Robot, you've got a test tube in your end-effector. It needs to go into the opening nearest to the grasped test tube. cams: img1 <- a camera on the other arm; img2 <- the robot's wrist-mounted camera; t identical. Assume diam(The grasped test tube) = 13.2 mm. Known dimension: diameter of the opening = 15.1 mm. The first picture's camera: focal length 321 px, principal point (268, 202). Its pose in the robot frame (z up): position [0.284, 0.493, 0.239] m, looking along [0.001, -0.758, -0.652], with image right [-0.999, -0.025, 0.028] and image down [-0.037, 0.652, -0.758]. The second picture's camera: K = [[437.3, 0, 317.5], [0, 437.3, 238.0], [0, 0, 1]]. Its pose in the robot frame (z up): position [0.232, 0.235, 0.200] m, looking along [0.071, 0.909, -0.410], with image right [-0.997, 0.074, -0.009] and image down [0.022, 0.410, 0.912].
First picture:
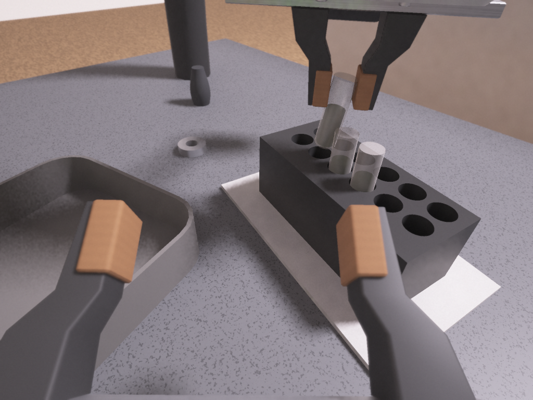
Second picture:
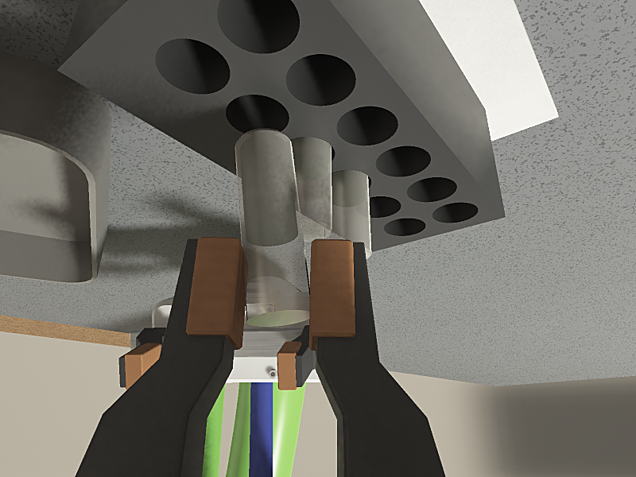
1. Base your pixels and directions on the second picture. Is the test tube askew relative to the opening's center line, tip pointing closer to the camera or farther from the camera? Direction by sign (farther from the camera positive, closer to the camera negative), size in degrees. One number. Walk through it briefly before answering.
If it were straight, the test tube would be seen about 54° from end-on
It's seen about 55° from end-on
Its rear end leans 55 - 54 = 1° farther from the camera, so its tip points closer to the camera
So: -1

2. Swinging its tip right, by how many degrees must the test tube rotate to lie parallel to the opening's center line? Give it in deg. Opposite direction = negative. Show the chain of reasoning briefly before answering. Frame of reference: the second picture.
Tip at (263, 144)
30 mm back along its center line: (274, 263)
If it were straight, that would be at (254, 263)
The difference has a component of 20.5 px right
At about 4.86 px/mm, that's 20.5 / 4.86 = 4.2 mm
Its rear end leans asin(4.2 / 30) = 8° that way, so its tip points left
So: 8

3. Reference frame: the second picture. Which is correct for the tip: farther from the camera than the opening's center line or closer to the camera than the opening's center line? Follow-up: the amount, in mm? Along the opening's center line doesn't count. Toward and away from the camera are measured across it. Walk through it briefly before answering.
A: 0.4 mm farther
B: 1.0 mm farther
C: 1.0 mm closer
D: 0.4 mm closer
The second picture: tip at (263, 144), opening at (257, 116)
The first picture: tip at (324, 143), opening at (320, 152)
Let g be the gap along the axis, d the offset away from the second picture's camera, and s the offset to the right in the second picture
s ≈ 1.8 mm
In the second picture it looks 6.0 mm out along the axis: 0.77 g + 0.63 d - 0.01 s = 6.0
In the first picture it looks 5.5 mm out along the axis: 0.86 g - 0.51 d - 0.03 s = 5.5
Solving: g = 7.0 mm, d = 1.0 mm
So: B

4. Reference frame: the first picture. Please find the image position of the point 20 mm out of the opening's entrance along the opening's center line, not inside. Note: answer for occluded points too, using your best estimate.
(324, 123)

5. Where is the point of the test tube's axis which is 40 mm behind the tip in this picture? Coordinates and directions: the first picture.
(345, 80)

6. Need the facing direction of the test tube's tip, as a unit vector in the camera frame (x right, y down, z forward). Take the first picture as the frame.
[-0.16, 0.72, 0.67]

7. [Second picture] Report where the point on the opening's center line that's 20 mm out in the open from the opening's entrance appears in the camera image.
(251, 189)

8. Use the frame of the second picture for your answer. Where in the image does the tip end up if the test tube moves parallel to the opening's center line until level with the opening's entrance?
(265, 120)

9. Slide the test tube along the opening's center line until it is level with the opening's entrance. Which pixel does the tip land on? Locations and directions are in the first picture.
(322, 153)
